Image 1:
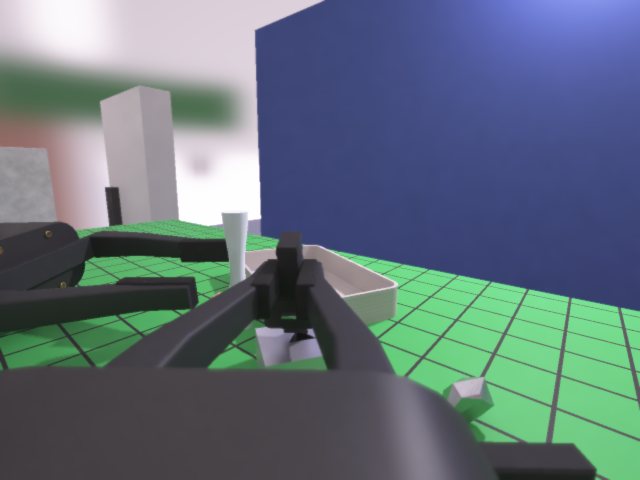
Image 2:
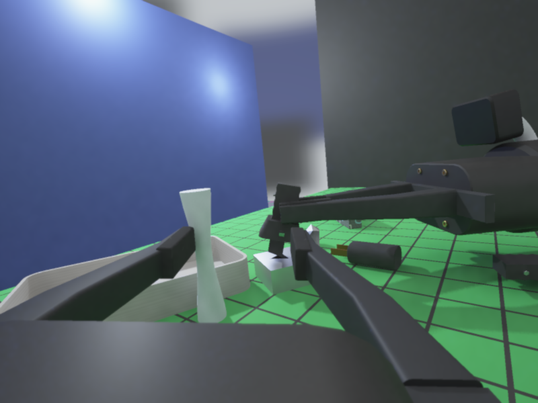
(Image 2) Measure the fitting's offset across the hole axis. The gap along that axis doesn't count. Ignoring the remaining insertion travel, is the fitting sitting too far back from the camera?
No.
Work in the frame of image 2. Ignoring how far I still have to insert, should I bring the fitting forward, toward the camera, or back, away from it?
I should bring it back.
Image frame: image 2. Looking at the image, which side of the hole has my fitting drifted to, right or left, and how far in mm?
Left, 2.1 mm
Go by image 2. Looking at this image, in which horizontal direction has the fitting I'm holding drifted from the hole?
To the left.
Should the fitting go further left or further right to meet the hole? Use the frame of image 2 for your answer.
right
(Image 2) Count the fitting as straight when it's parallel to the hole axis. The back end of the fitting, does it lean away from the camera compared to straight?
No
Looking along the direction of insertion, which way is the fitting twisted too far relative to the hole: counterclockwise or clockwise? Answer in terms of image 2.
clockwise
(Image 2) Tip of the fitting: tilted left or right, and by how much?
Left by 15°
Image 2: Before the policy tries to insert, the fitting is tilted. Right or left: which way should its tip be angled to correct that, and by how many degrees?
Right, 15 degrees
